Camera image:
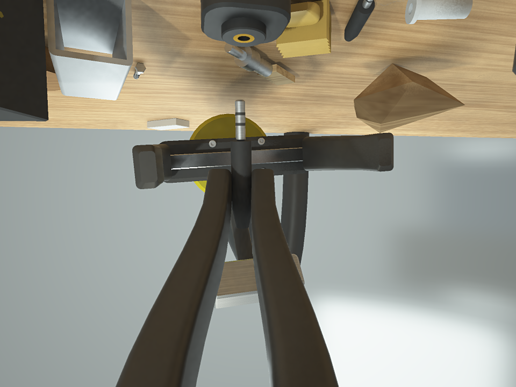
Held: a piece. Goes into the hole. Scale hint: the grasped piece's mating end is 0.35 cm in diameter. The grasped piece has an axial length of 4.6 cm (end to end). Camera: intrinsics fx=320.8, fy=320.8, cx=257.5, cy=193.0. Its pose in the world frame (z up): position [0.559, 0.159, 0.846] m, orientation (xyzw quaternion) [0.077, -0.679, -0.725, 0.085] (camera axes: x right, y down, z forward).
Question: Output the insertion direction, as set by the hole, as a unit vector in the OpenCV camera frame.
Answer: [0.00, -1.00, -0.07]
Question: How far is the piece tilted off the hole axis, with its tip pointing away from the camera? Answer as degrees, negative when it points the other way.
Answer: -10
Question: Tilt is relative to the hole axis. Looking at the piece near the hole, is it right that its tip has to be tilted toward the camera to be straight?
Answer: No
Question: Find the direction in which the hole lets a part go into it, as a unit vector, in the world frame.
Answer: [0.00, 0.00, -1.00]
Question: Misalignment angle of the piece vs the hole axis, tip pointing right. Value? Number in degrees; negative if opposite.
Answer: -1
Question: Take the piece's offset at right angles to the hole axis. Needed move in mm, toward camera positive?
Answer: 2 mm
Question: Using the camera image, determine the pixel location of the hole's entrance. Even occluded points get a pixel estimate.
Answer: (243, 38)
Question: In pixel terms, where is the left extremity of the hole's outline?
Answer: (237, 38)
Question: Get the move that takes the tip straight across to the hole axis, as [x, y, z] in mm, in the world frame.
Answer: [-1.2, -1.9, 0.0]
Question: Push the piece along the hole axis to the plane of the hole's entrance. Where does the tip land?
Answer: (239, 40)
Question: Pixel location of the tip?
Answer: (239, 99)
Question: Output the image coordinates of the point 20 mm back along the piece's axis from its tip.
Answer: (241, 157)
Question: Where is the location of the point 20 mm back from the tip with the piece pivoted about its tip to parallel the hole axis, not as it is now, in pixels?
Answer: (240, 157)
